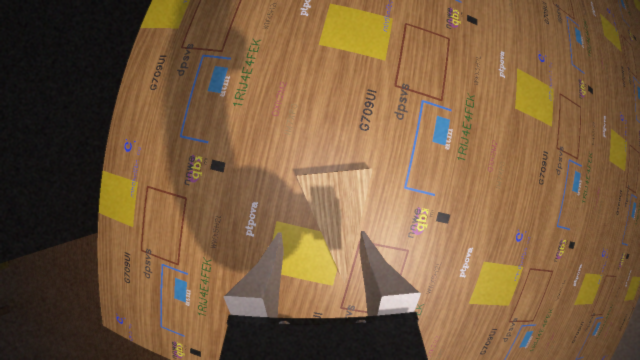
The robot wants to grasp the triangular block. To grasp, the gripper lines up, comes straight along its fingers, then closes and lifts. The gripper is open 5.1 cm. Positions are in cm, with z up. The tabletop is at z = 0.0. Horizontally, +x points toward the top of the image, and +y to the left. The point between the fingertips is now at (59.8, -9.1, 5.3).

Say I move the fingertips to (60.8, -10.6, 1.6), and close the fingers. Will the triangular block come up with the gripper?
No

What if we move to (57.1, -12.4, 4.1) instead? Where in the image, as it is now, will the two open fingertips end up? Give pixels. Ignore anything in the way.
(331, 273) and (400, 269)

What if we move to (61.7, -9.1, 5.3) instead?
(282, 213) and (360, 212)

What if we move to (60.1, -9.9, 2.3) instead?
(298, 228) and (365, 226)

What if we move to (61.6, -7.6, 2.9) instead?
(266, 209) and (336, 208)

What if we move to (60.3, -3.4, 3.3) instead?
(213, 225) and (277, 226)
